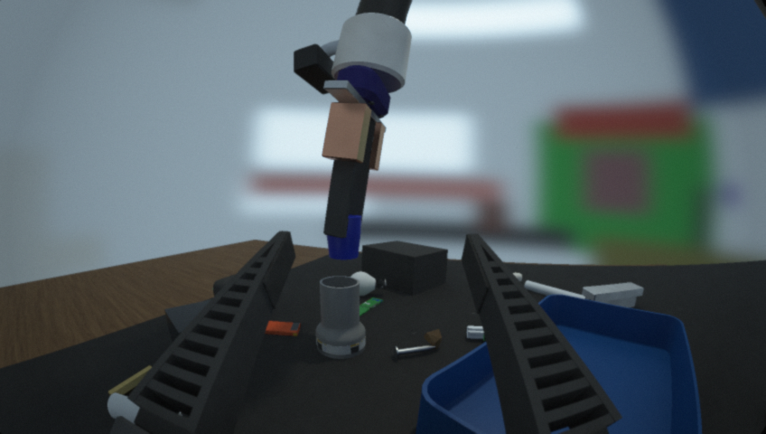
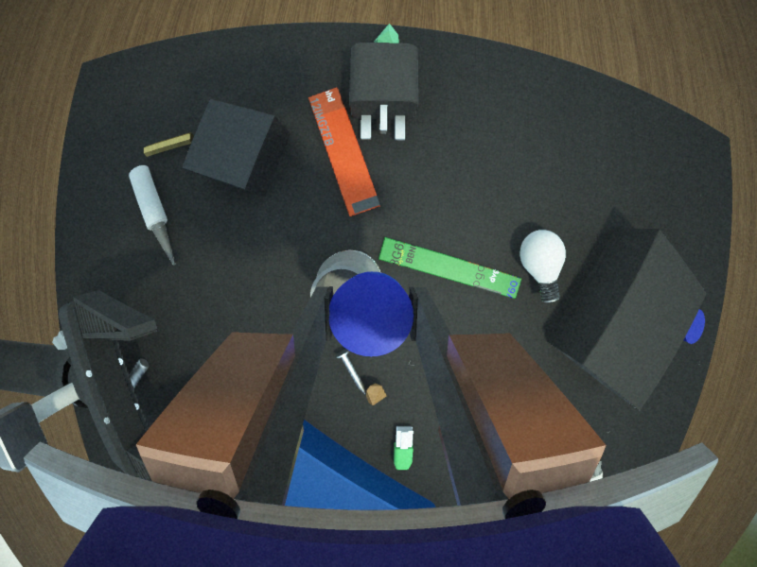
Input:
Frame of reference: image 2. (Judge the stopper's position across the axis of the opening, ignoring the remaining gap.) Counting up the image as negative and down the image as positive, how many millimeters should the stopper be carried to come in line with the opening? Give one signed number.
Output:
+2.4 mm
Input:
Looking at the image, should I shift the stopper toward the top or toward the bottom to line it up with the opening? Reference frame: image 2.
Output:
Shift it toward the bottom of the image.
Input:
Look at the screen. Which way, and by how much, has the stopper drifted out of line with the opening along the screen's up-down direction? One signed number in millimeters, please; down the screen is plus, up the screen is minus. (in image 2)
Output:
-2.4 mm
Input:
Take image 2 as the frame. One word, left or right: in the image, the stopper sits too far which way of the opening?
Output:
right
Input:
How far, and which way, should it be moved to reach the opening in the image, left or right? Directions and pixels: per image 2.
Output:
15.9 mm left
